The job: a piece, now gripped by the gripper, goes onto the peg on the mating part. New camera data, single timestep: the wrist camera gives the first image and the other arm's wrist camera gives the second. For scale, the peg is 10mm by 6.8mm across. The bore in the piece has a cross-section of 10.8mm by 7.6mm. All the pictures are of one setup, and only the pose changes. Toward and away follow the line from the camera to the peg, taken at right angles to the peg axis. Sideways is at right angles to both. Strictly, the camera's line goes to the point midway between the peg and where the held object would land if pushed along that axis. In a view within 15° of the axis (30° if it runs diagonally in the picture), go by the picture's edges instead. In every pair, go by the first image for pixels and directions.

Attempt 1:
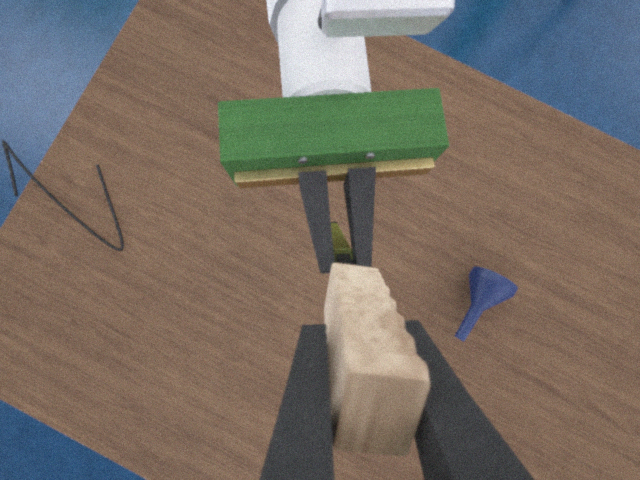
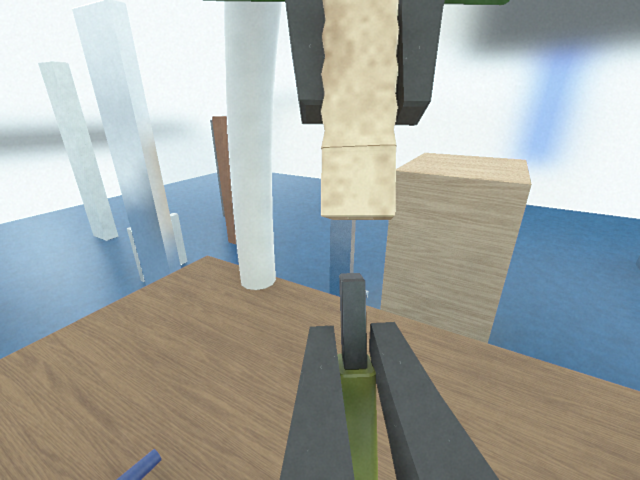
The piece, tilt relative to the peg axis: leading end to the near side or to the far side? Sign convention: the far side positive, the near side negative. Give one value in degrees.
-2

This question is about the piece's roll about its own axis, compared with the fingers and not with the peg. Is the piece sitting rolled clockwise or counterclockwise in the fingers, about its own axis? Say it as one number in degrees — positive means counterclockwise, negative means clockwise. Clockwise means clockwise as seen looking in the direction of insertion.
-11

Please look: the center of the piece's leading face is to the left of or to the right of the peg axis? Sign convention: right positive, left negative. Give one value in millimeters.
-1

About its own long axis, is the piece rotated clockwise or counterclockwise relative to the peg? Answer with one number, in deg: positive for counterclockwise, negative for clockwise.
-11

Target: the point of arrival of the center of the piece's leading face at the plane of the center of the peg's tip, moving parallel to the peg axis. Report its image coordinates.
[345, 275]

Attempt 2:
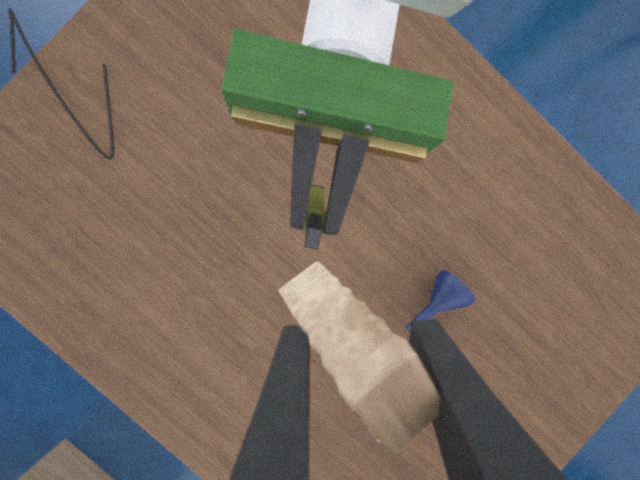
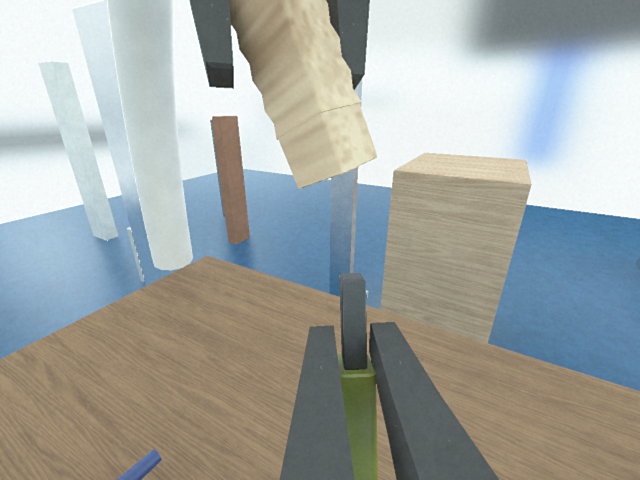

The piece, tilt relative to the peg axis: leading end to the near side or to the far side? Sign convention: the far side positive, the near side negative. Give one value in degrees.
5

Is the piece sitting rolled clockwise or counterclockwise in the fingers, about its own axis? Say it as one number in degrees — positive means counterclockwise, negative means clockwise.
28

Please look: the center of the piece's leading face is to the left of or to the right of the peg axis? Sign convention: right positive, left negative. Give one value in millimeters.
0

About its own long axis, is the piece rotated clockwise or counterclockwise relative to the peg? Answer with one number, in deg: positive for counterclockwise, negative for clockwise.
43

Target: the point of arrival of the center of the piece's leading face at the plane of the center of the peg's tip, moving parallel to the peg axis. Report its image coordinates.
[313, 261]

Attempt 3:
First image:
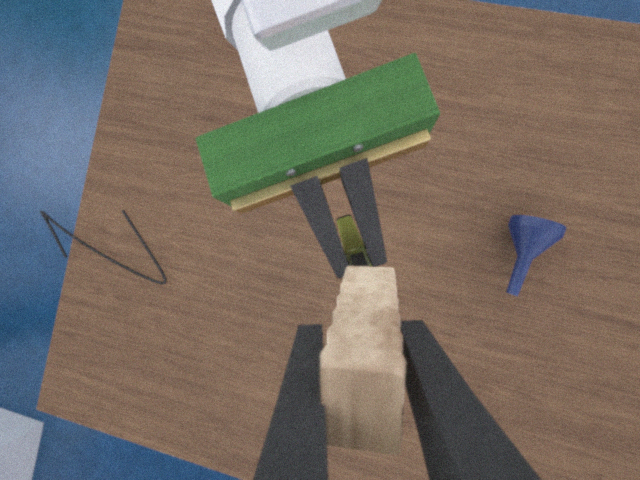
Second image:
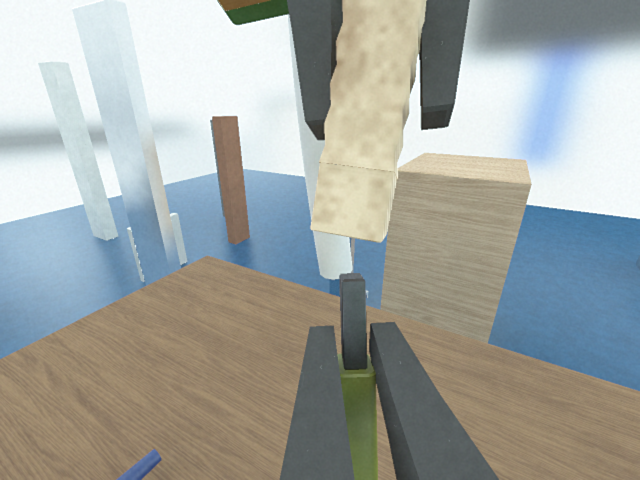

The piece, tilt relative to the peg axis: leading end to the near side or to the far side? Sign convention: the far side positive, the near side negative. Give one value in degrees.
5

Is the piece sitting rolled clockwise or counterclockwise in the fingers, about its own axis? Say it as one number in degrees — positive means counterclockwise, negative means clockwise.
0

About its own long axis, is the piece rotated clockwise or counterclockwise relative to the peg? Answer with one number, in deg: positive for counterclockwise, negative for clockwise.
-16

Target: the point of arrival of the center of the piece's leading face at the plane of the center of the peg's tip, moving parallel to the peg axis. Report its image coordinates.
[364, 278]

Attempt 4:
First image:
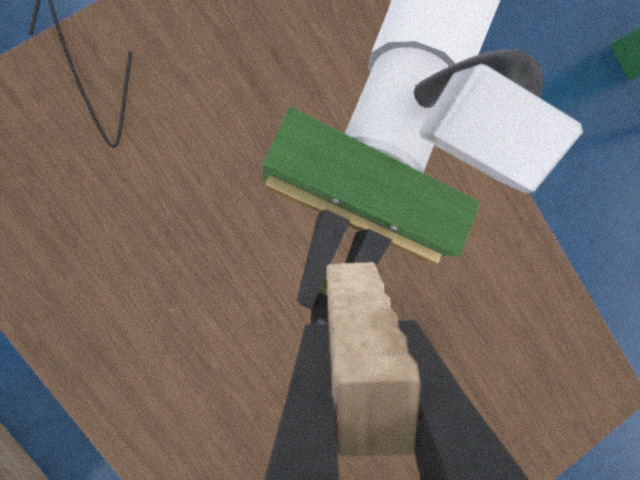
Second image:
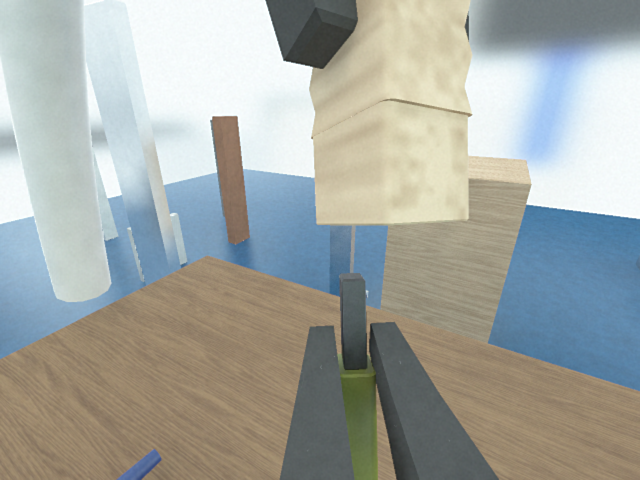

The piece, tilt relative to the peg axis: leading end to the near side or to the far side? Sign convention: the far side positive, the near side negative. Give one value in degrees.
0

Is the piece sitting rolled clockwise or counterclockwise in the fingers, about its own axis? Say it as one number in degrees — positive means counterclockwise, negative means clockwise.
0

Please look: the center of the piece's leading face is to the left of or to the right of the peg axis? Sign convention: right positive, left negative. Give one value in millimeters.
15

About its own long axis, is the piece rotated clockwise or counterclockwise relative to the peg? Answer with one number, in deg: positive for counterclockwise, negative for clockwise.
29

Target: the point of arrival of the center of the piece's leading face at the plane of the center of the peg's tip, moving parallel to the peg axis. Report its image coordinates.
[347, 270]
